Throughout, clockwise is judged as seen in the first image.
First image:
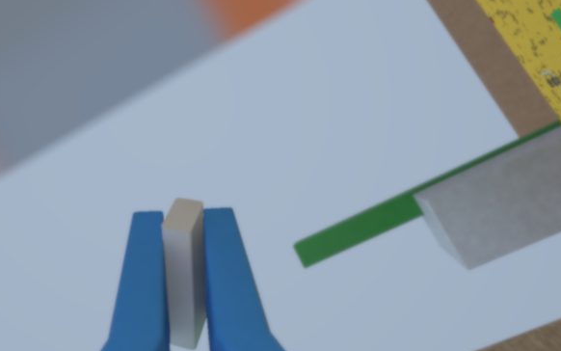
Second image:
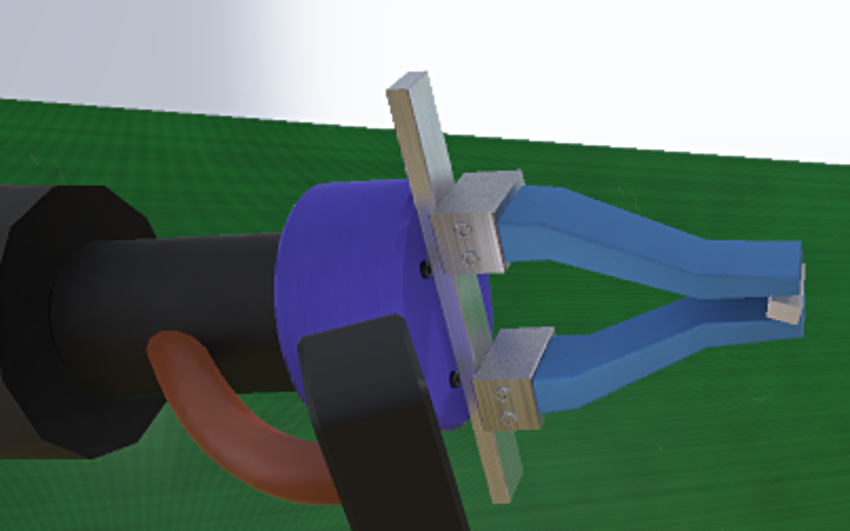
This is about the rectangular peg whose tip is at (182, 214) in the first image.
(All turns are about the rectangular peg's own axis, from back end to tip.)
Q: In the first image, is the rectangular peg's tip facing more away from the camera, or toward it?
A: Toward
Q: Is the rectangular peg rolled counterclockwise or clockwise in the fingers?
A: Clockwise
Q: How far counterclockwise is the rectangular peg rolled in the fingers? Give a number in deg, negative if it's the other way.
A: -19
